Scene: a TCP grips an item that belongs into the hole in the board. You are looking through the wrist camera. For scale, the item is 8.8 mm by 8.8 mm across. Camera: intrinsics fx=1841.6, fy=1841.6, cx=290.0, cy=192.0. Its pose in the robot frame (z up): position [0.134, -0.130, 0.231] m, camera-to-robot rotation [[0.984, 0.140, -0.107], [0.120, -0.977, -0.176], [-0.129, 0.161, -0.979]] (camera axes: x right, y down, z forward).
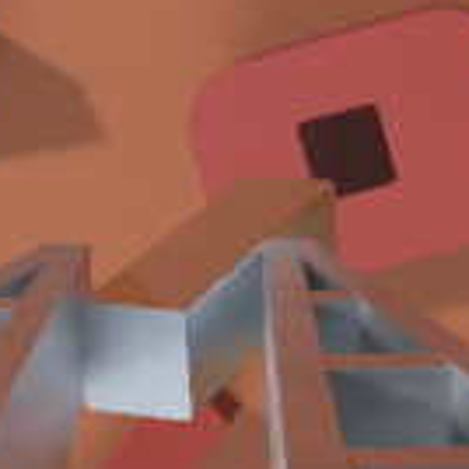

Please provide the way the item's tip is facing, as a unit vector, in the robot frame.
[0.22, 0.18, -0.96]
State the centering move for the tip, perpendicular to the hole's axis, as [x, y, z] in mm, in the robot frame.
[0.0, -0.9, 0.0]
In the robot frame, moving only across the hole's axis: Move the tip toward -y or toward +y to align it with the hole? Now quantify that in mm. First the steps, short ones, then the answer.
Move to the right ≈ -0.1 mm, along [0.99, 0.12, 0.00]
Move toward the bottom of the picture ≈ 0.9 mm, along [0.12, -0.99, 0.00]
y: -0.1 × 0.12 + 0.9 × -0.99 = -0.9 mm
Answer: 0.9 mm -y
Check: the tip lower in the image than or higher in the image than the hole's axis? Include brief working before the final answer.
Tip at [290, 224], hole at [346, 153]
Gap along the axis ≈ 52.1 mm
Pushed straight in, it lands at [347, 145]
Its miss has a component of 7.6 px toward the top of the picture
Scale that way ≈ 8.39 px/mm
Offset = 7.6 / 8.39 = 0.9 mm
Answer: Higher
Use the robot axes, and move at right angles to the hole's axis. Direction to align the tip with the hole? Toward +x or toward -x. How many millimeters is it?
0.0 mm
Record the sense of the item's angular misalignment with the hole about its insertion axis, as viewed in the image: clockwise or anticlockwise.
clockwise
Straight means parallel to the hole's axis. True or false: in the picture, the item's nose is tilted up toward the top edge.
True
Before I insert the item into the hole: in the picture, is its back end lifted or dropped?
Dropped
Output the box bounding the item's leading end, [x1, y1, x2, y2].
[243, 174, 338, 274]
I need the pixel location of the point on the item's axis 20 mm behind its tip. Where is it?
[201, 302]
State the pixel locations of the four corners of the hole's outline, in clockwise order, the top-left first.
[294, 123], [376, 101], [398, 183], [317, 204]
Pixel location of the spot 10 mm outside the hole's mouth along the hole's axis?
[337, 165]
